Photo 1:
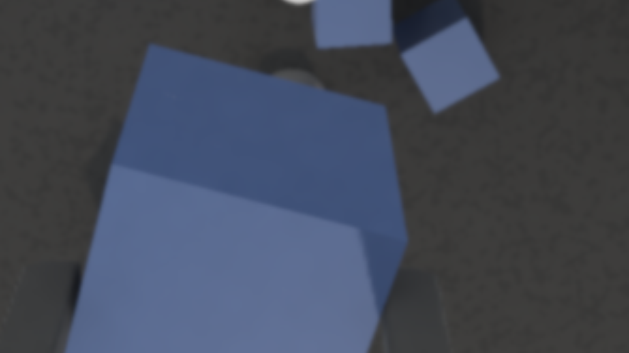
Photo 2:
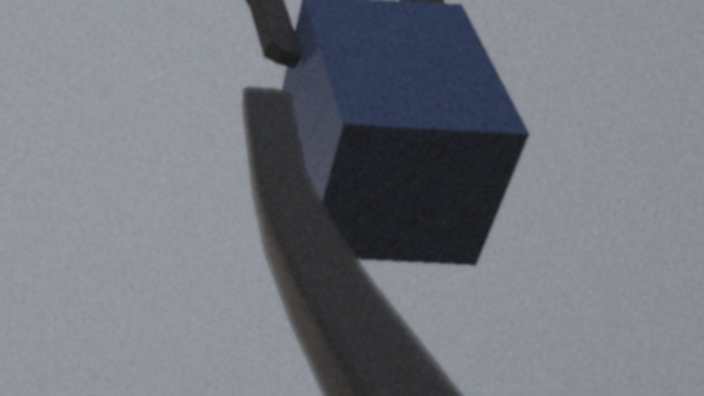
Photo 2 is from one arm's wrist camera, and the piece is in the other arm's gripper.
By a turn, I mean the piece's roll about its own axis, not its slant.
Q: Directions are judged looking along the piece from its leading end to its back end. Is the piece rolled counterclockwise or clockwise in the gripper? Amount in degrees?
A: counterclockwise, 15 degrees
